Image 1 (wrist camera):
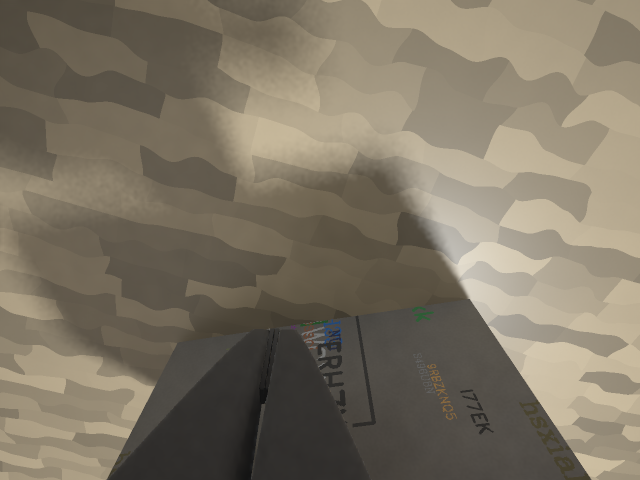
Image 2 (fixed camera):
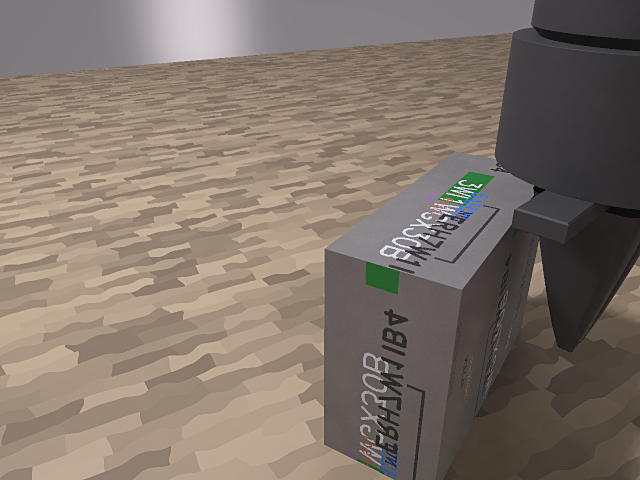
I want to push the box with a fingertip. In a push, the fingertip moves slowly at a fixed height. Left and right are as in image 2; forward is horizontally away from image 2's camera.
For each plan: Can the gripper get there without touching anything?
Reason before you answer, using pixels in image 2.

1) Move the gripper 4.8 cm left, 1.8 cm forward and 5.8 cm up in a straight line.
Path of the gripper's tip: (570, 344) to (450, 185)
Height above the table: 3.5 cm to 9.3 cm
After 1.9 cm, a finger hits the box at (511, 224).
Answer: No
